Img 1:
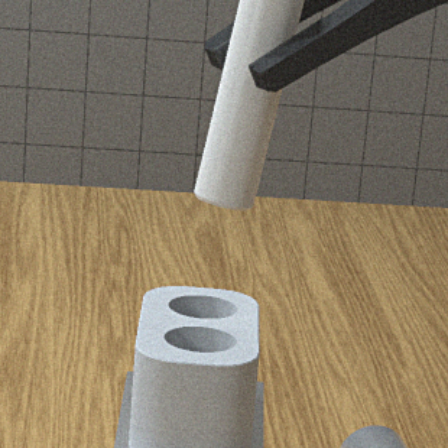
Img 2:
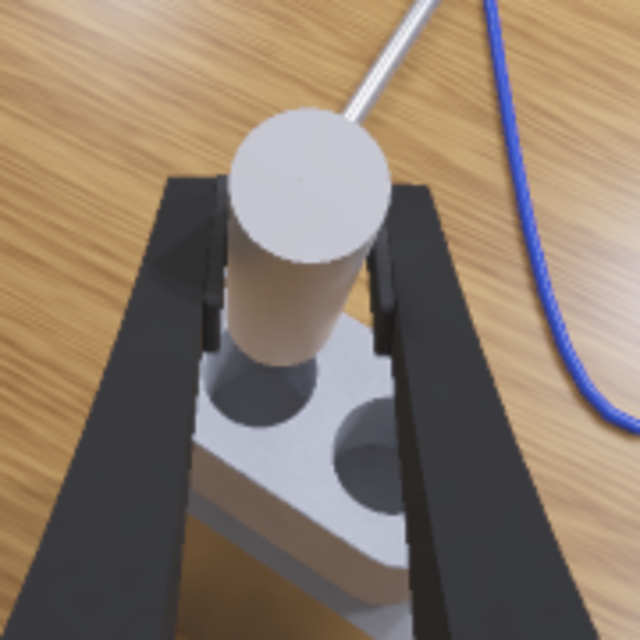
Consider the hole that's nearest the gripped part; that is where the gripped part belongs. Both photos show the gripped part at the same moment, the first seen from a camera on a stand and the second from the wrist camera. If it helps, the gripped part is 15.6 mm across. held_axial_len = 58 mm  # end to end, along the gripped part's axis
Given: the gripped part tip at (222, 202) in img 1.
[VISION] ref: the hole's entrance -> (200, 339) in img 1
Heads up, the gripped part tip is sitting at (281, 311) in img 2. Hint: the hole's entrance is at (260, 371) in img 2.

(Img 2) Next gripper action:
Tilt the gripped part's tail end 11° to the far side, pivoting on its tip. Move the gripped part 2 mm left and 5 mm to the far side. Then guide it straight in.
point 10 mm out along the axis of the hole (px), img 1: (203, 303)
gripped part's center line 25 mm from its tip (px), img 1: (245, 108)
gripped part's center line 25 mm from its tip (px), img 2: (291, 267)
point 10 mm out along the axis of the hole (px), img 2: (262, 349)
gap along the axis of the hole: 36 mm
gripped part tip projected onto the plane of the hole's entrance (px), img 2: (271, 399)
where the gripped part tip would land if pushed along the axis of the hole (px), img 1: (211, 334)
